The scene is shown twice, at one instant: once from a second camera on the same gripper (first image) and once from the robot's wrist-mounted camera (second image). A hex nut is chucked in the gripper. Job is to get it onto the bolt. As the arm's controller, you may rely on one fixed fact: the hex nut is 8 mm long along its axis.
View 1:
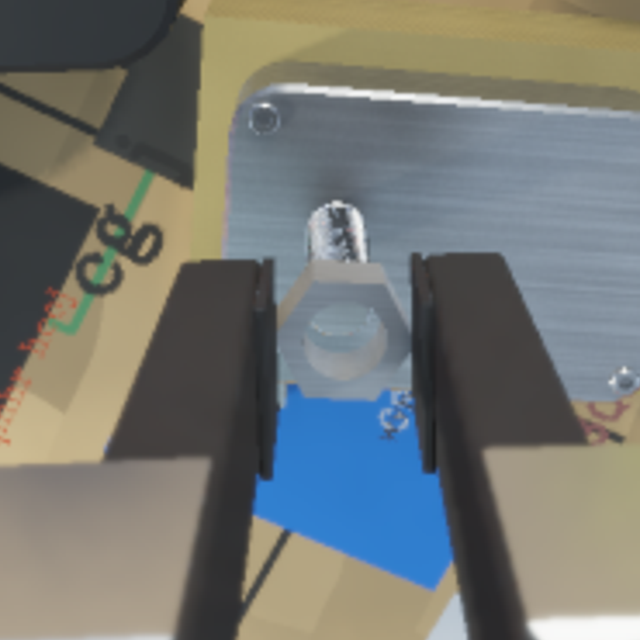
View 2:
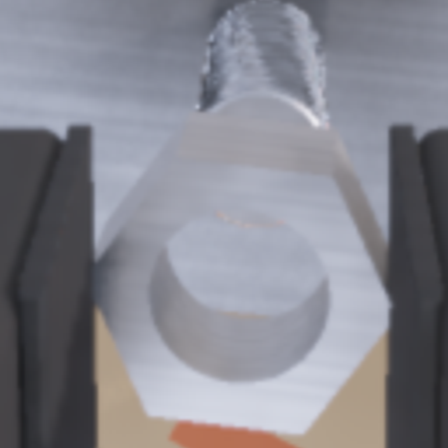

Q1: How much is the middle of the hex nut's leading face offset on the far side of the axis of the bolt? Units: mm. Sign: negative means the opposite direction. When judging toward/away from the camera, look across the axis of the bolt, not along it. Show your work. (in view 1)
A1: View 1: leading end at [341, 316], bolt at [337, 306]
View 2: leading end at [249, 238], bolt at [259, 160]
Let g be the gap along the axis, d the offset away from view 1's camera, and s the offset to the right in view 1
s ≈ 0.4 mm
In view 1 it looks 1.3 mm out along the axis: 0.42 g + 0.91 d = 1.3
In view 2 it looks 4.8 mm out along the axis: 0.3 g - 0.95 d + 0.04 s = 4.8
Solving: g = 8.3 mm, d = -2.4 mm
Answer: -2.4
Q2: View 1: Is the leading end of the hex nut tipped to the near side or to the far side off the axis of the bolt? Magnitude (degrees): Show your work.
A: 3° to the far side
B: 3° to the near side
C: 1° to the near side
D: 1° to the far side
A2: If it were straight, the hex nut would be seen about 25° from end-on
It's seen about 22° from end-on
Its back end leans 25 - 22 = 3° to the near side, so its leading end points to the far side
Answer: A
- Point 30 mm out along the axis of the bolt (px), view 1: [339, 413]
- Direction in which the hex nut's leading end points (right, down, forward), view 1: [-0.09, -0.22, 0.97]
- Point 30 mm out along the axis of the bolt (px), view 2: [249, 341]
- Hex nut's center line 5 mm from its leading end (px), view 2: [244, 272]
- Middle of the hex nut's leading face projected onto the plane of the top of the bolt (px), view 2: [252, 195]
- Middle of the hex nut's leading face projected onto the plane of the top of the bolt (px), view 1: [340, 290]
